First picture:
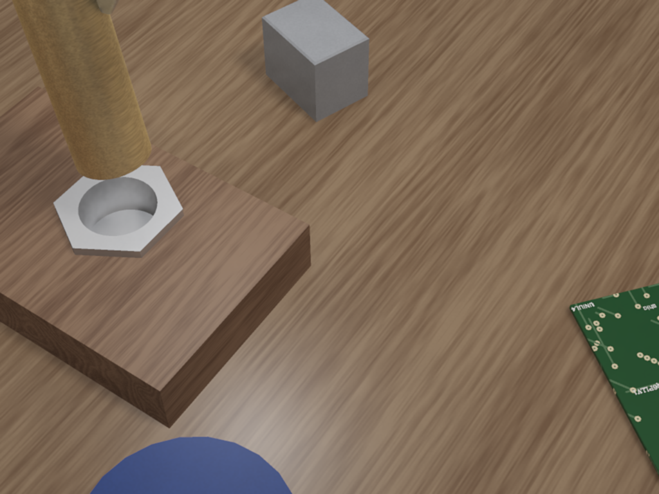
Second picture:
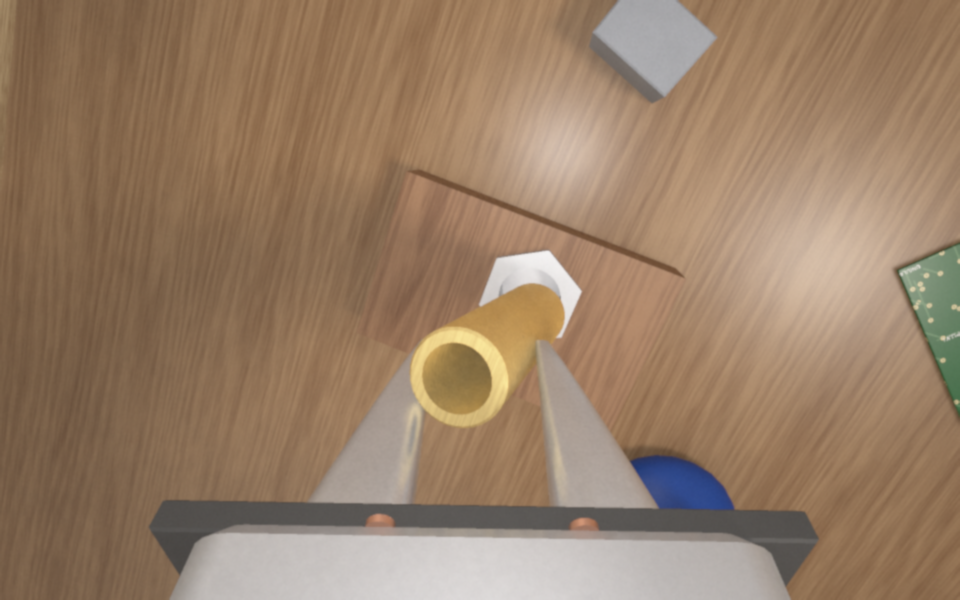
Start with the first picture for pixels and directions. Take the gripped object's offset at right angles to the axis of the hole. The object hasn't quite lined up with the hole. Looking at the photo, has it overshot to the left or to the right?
It has overshot to the right.
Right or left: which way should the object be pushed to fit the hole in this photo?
It should be pushed to the left.
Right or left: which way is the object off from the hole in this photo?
It's off to the right.
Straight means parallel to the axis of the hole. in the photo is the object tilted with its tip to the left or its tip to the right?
right
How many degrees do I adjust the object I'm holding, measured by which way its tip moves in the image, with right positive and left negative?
-5°
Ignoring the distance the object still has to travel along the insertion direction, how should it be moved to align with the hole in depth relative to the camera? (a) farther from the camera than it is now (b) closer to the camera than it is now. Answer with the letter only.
a
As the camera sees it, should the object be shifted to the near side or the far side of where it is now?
the far side
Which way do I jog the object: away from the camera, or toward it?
away
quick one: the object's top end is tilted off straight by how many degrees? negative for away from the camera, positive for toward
-10°
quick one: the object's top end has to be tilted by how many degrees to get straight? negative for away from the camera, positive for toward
+10°
